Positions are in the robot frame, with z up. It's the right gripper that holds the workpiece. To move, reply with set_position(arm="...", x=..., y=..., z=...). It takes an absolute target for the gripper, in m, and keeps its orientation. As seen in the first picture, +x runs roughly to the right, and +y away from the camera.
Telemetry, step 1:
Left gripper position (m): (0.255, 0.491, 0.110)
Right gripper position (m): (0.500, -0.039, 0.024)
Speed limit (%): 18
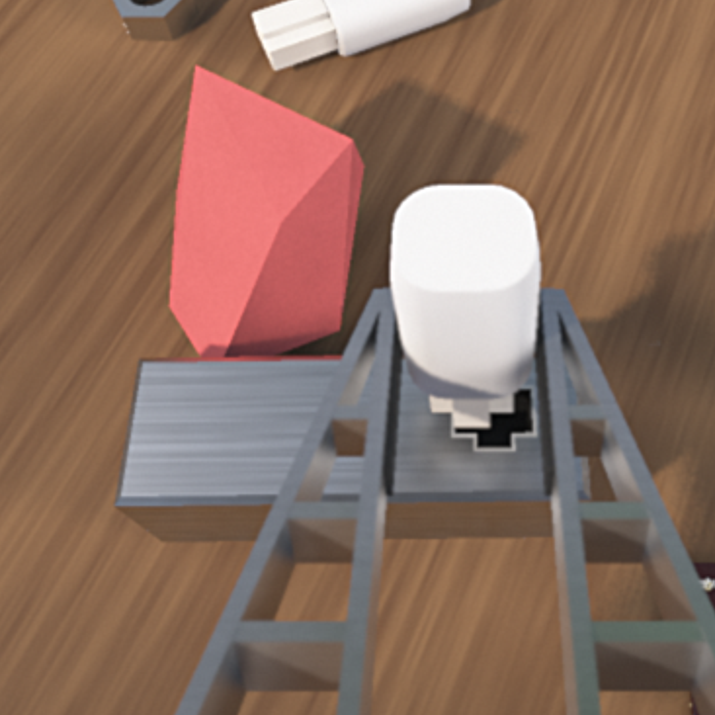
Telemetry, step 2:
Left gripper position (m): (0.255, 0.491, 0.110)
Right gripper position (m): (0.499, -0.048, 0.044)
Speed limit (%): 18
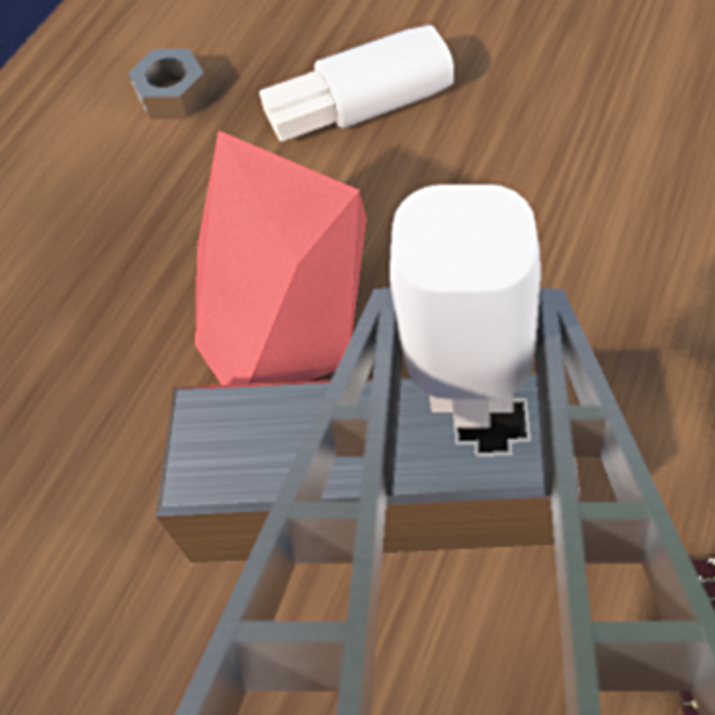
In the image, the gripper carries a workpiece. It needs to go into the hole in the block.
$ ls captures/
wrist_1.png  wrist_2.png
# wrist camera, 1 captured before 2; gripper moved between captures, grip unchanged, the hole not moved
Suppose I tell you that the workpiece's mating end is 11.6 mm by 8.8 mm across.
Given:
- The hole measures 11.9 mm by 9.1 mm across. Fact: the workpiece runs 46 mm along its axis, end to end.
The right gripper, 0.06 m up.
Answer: set_position(arm="right", x=0.499, y=-0.048, z=0.104)
